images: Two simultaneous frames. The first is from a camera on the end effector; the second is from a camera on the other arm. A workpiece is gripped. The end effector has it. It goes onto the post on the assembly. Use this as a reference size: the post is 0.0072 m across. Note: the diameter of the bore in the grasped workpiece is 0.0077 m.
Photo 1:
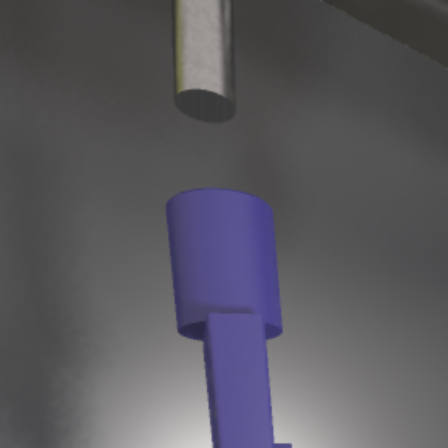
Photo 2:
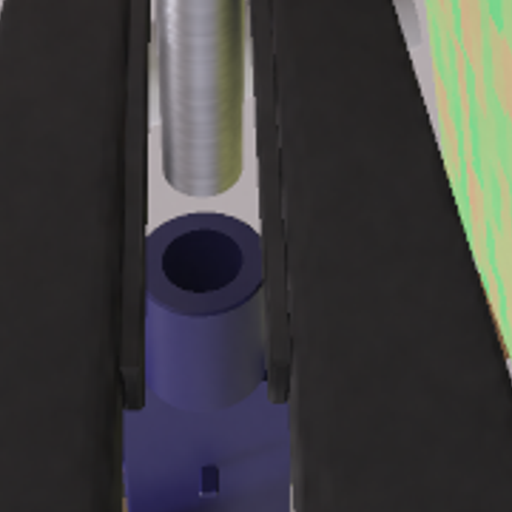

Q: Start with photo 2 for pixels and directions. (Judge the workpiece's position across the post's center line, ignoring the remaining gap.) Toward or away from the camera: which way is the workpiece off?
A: Toward the camera

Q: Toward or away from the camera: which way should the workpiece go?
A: Away from the camera

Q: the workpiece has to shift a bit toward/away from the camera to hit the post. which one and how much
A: away, 1.4 mm

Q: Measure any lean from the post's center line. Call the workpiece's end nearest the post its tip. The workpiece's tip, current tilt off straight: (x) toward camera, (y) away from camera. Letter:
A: y
